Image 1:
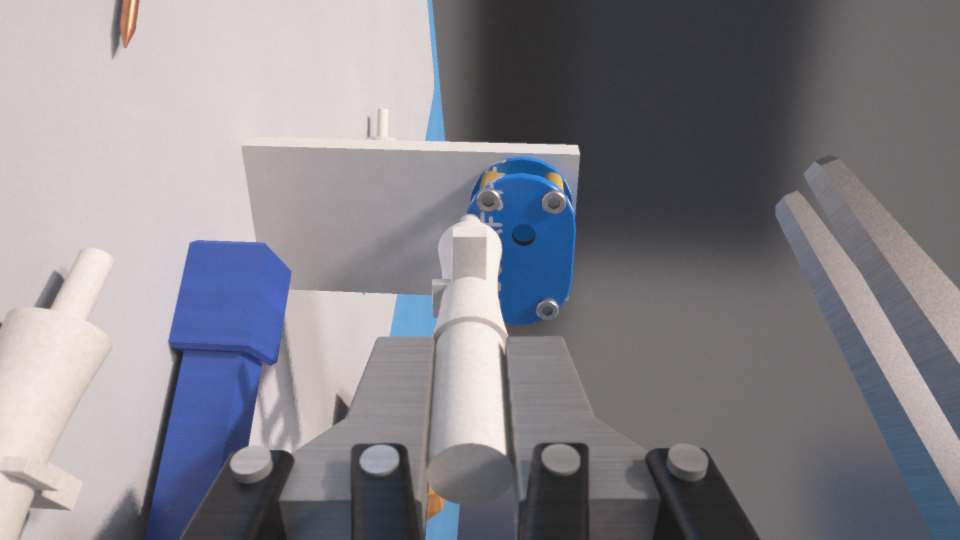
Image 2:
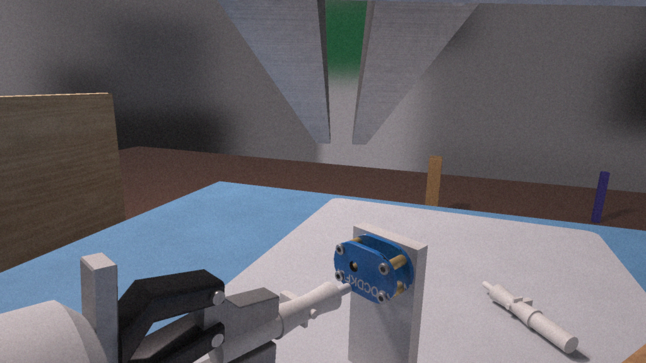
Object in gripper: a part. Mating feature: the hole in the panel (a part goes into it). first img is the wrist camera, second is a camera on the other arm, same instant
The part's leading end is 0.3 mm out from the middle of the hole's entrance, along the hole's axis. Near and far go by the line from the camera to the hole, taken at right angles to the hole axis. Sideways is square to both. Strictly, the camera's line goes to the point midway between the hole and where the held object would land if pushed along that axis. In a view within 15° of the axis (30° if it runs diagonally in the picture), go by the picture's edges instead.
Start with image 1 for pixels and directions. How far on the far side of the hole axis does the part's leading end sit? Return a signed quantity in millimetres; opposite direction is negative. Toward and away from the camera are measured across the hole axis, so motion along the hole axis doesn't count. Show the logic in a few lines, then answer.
Image 1: tip at [469, 223], hole at [523, 235]
Image 2: tip at [348, 287], hole at [353, 266]
Let g be the gap along the axis, d the offset away from image 1's camera, and s the offset to the right in image 1
s ≈ -12.7 mm
In image 1 it looks -2.5 mm out along the axis: 0.39 g + 0.92 d + 0.1 s = -2.5
In image 2 it looks 6.8 mm out along the axis: 0.74 g - 0.49 d - 0.46 s = 6.8
Solving: g = 0.3 mm, d = -1.5 mm
So: -1.5
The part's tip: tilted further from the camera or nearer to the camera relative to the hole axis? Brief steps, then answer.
If it were straight, the part would be seen about 22° from end-on
It's seen about 26° from end-on
Its back end leans 26 - 22 = 4° further from the camera, so its tip points nearer to the camera
So: nearer
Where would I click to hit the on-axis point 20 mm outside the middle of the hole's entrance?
[522, 273]
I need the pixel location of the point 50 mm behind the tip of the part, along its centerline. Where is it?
[470, 355]
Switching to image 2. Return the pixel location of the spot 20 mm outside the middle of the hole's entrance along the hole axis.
[323, 280]
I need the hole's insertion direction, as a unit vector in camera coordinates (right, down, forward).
[0.72, -0.15, 0.68]
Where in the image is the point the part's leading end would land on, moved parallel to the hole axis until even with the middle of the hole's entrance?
[348, 287]
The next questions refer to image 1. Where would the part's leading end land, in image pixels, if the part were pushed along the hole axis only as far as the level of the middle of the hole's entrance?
[470, 222]
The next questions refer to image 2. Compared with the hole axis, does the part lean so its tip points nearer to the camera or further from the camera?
further
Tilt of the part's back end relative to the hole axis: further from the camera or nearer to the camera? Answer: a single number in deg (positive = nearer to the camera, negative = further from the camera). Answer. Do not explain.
+6
